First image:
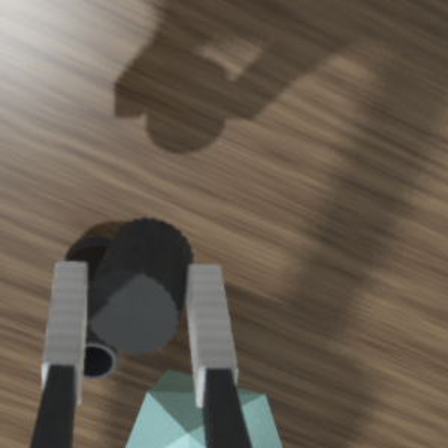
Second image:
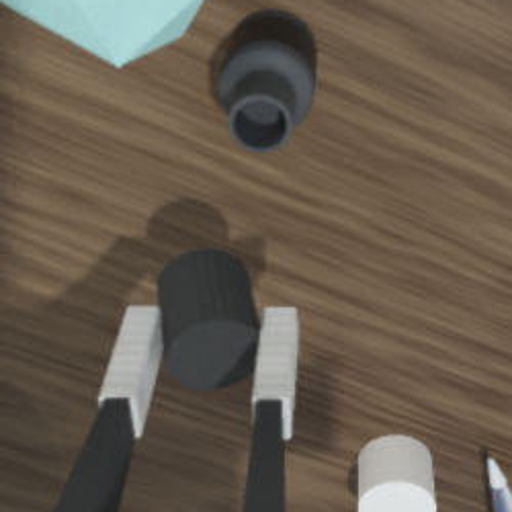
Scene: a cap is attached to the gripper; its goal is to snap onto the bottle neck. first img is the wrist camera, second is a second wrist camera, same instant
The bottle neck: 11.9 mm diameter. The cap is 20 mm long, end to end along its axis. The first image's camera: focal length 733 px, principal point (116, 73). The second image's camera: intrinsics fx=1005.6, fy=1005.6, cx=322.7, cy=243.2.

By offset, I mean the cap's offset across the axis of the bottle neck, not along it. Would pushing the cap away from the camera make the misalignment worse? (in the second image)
Yes
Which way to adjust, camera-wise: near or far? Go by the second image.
Near.
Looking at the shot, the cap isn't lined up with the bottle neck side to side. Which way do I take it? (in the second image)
Right
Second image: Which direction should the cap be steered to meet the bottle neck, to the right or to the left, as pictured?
It should be steered to the right.
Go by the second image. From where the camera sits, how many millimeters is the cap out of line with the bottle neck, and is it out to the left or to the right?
4.6 mm, to the left
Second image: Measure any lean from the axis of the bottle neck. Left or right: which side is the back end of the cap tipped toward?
Right
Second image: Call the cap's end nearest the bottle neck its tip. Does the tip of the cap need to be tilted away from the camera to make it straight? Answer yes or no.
yes
